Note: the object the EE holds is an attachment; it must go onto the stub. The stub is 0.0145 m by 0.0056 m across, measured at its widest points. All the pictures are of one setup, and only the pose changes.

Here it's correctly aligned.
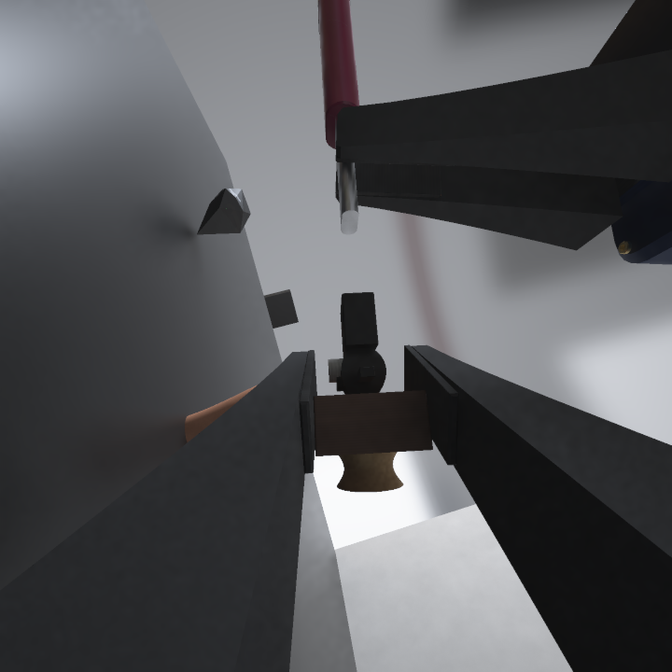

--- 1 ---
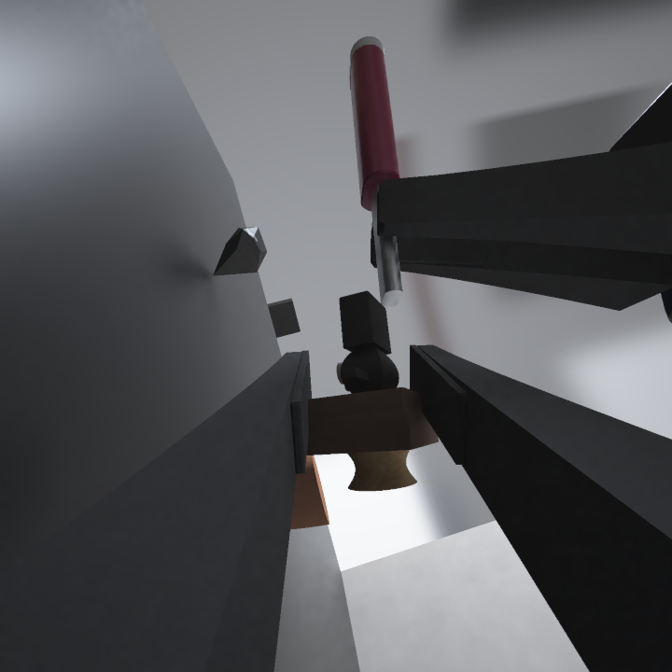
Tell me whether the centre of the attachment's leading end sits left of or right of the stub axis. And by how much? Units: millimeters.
left, 9.1 mm
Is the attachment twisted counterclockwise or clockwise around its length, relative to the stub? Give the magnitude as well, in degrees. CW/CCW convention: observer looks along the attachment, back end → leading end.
counterclockwise, 25°
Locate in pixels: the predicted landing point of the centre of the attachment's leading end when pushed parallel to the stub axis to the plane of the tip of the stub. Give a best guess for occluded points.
(363, 301)

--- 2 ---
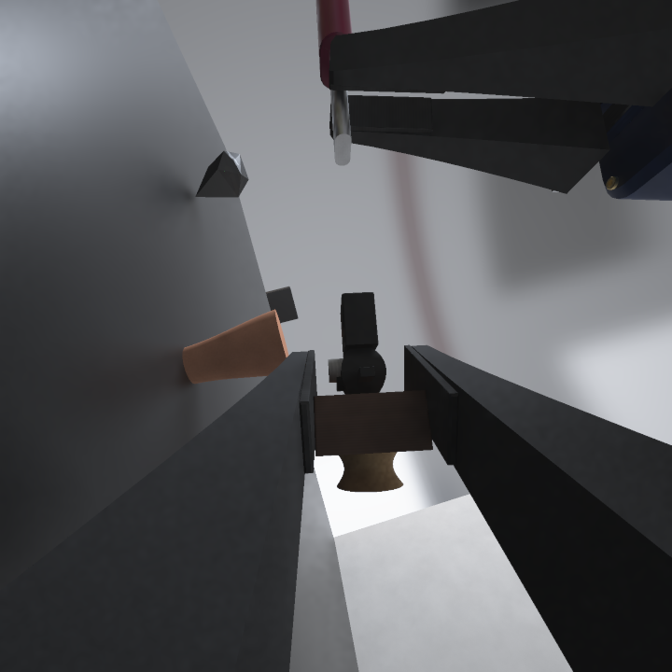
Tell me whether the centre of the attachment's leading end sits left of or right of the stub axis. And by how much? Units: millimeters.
right, 0.5 mm
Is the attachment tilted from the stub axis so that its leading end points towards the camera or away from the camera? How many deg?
0°
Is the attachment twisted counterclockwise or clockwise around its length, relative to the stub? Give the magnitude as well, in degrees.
0°
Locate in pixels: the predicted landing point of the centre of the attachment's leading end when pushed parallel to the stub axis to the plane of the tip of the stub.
(344, 159)

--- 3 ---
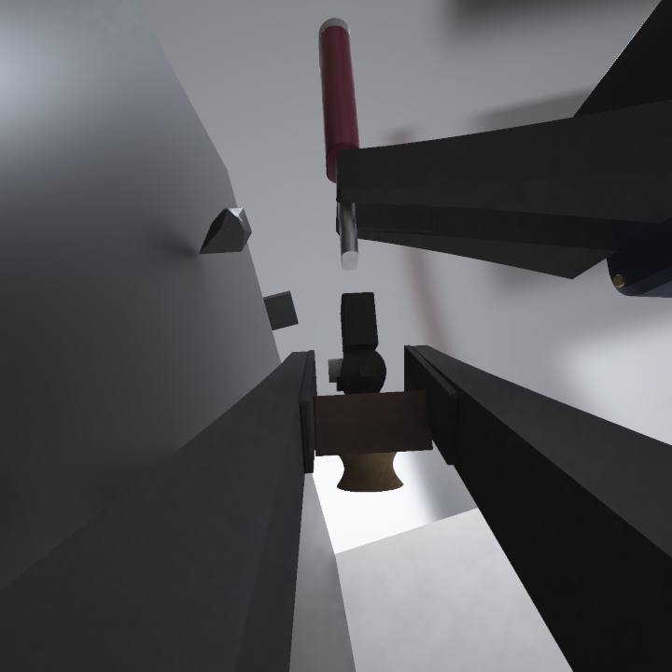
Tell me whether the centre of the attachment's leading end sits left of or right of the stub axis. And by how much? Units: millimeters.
right, 0.9 mm
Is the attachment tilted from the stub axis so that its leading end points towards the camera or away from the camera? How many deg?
0°
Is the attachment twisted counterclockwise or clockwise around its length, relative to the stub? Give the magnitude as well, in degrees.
0°
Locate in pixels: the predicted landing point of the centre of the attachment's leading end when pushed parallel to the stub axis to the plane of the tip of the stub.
(351, 252)
